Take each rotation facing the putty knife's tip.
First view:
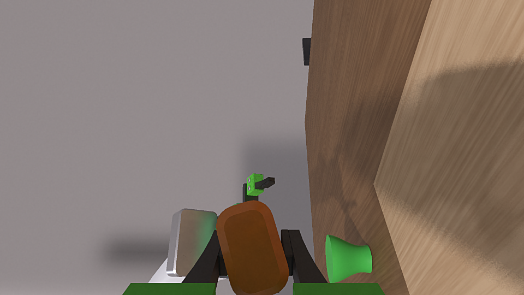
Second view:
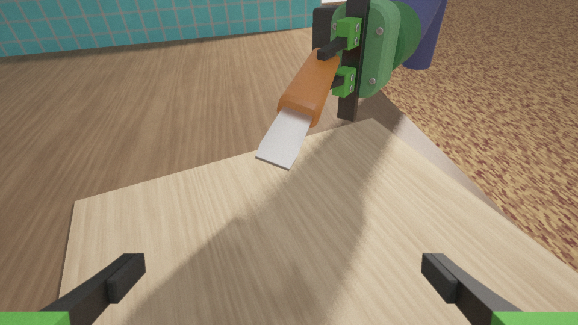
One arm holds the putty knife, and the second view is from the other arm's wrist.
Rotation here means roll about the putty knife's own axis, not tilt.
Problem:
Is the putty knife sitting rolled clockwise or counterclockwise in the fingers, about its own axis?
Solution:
Clockwise
